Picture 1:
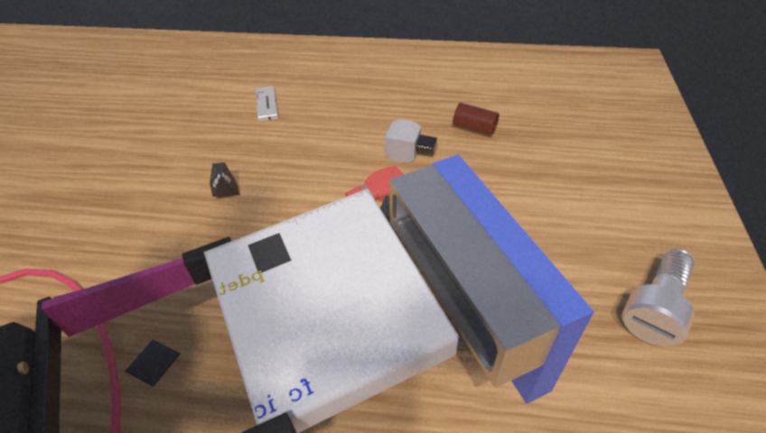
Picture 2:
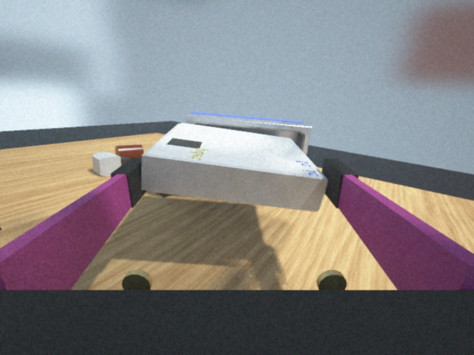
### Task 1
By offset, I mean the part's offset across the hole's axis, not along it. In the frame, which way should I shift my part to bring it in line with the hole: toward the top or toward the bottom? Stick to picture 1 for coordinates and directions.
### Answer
bottom

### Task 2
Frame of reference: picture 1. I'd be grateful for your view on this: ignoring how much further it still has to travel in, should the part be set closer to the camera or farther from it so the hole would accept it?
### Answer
closer

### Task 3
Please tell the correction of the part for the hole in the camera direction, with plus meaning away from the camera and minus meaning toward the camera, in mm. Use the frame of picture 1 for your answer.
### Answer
-5.8 mm

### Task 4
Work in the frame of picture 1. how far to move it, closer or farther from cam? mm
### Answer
closer, 5.8 mm

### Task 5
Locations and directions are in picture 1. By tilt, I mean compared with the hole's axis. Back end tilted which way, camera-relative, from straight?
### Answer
Away from the camera.

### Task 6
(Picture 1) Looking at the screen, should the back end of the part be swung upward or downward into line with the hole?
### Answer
upward

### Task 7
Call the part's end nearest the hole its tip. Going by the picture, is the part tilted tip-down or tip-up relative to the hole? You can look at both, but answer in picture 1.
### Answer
tip-up

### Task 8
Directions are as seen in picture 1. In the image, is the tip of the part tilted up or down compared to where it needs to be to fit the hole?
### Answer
up
